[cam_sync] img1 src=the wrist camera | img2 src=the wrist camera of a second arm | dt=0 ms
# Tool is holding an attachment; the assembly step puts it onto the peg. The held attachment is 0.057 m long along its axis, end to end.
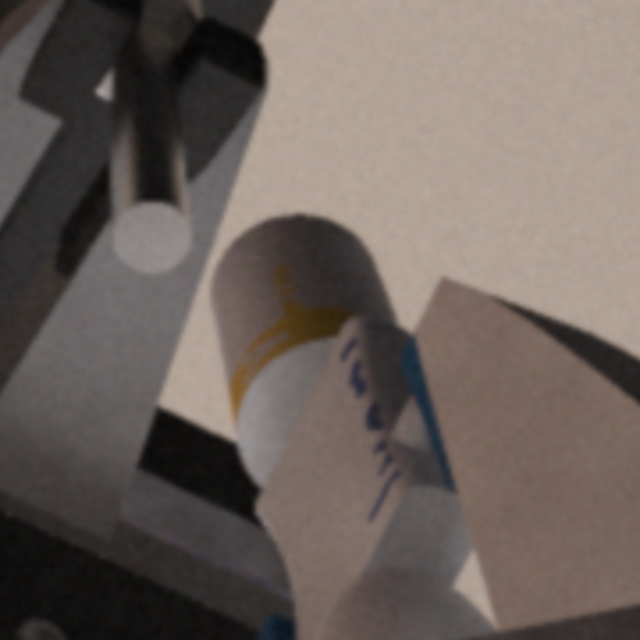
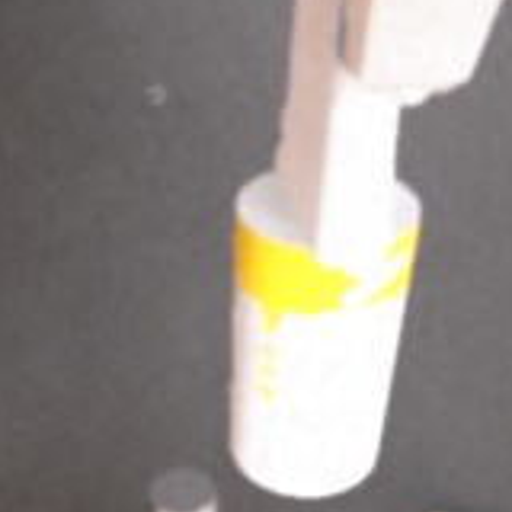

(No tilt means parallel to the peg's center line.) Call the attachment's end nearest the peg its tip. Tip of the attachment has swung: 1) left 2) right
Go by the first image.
1
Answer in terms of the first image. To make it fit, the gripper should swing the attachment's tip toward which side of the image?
Right
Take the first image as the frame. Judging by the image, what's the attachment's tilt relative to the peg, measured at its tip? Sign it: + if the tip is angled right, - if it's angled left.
-2°
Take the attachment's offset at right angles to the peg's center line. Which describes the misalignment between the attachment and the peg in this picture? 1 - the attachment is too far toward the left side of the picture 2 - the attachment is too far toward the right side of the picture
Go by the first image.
2
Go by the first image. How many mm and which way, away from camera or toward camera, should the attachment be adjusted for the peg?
4 mm toward the camera.
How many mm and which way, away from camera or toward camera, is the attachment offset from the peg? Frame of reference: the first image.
4 mm away from the camera.
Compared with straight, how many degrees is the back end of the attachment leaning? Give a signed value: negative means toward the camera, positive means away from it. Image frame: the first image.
-2°
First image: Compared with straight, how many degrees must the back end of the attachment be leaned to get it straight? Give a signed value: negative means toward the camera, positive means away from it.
+2°
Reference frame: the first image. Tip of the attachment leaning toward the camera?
No
